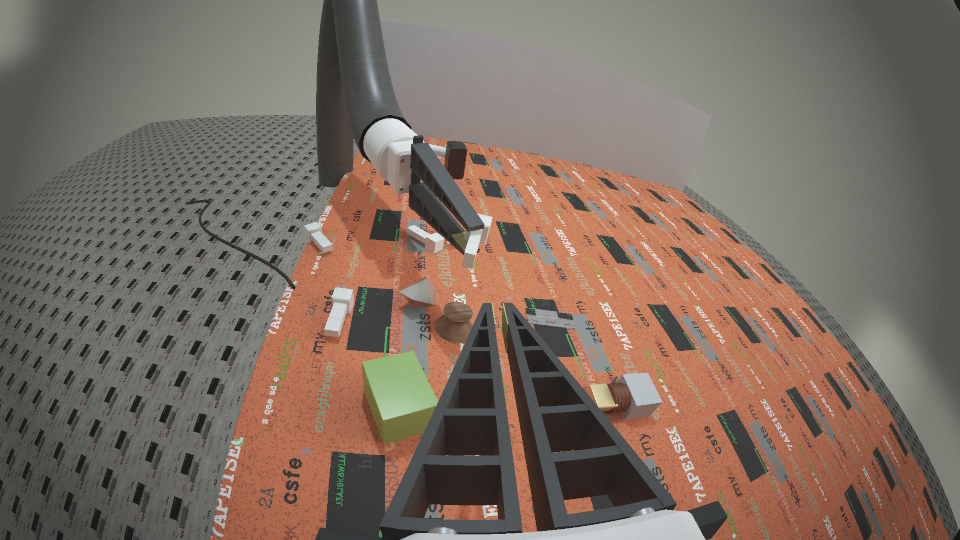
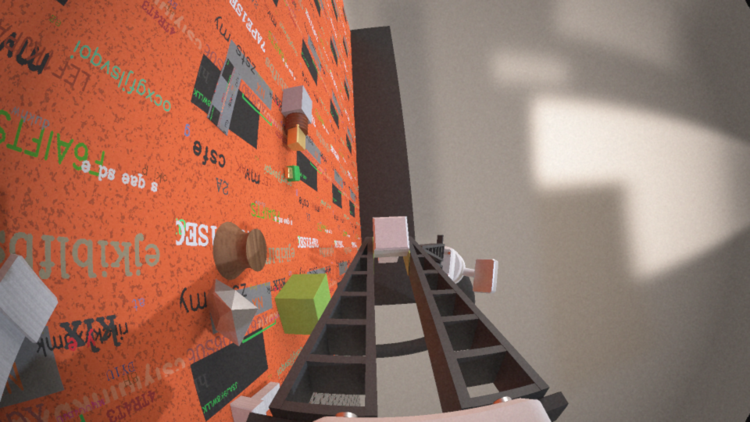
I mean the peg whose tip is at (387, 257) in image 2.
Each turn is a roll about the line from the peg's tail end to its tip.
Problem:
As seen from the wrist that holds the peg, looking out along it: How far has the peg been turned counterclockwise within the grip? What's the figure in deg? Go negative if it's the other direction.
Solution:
2
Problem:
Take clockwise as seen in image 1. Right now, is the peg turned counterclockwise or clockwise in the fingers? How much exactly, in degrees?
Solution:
2 degrees clockwise
